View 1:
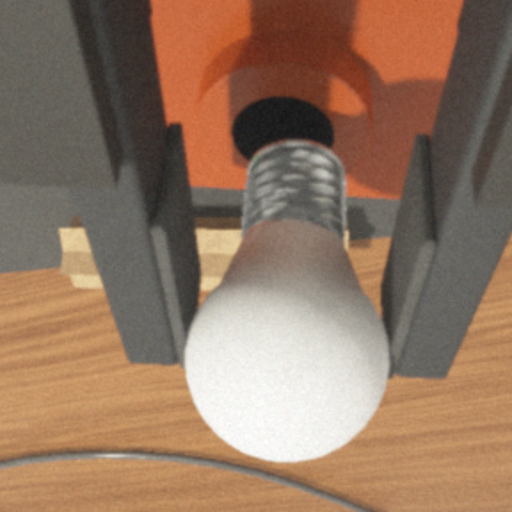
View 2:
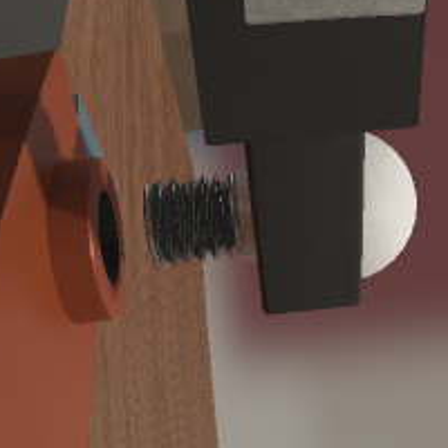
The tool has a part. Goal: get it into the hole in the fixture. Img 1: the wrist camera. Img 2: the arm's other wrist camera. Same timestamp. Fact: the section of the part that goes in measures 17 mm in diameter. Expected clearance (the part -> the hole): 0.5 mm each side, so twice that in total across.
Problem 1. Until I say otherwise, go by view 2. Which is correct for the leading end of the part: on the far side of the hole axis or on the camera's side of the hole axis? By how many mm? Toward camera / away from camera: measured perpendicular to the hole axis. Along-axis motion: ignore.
Far side, 2.3 mm
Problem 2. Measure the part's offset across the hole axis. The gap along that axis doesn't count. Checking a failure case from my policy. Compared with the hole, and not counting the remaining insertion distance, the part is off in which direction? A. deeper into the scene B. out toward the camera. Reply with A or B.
A
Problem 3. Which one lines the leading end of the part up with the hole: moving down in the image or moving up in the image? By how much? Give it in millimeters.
Down, 1.4 mm
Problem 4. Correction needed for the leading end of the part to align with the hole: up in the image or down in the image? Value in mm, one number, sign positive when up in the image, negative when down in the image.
-1.4
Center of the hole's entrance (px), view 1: (282, 136)
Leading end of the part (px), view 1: (296, 172)
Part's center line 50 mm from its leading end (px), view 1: (282, 452)
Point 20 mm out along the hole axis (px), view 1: (277, 228)
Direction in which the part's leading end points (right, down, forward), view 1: [0.05, -0.87, 0.49]
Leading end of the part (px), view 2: (150, 224)
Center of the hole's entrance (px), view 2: (109, 237)
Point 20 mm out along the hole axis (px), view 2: (214, 225)
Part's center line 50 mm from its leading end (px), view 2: (413, 198)
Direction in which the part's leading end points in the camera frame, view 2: [-0.99, 0.11, -0.09]
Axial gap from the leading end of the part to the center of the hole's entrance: 7.8 mm
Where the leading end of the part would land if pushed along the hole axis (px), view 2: (110, 229)
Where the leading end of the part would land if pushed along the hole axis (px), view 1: (298, 138)
